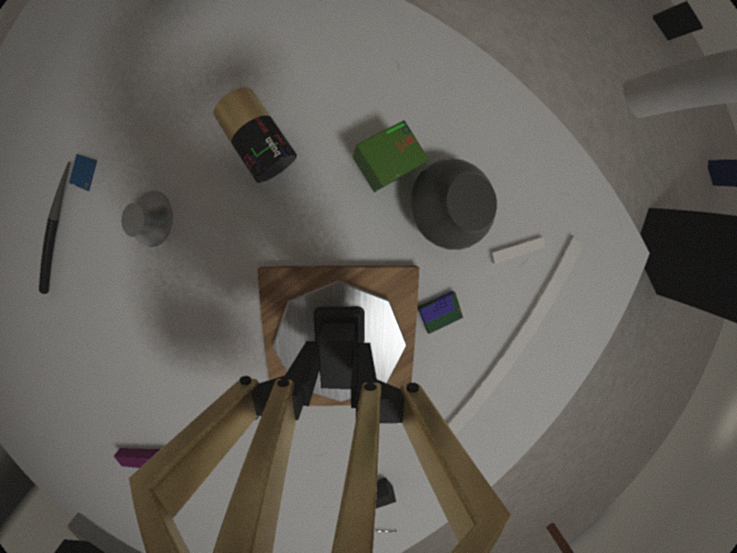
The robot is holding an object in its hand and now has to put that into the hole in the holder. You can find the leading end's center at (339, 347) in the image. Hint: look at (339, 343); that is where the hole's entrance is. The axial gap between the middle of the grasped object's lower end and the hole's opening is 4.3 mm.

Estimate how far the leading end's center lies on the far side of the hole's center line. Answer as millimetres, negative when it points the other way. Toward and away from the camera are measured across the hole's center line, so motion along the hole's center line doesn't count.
0.0
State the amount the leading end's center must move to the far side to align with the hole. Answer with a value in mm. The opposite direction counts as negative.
0.0
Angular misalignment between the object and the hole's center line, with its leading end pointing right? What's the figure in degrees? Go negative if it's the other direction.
6
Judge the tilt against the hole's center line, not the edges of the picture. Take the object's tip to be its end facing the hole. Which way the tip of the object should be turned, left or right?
It should be turned to the left.
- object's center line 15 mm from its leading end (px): (337, 360)
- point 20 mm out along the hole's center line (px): (340, 361)
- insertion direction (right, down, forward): [-0.10, -0.20, 0.97]
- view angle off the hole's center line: 25°
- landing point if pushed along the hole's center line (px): (339, 343)
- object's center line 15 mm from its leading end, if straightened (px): (340, 360)
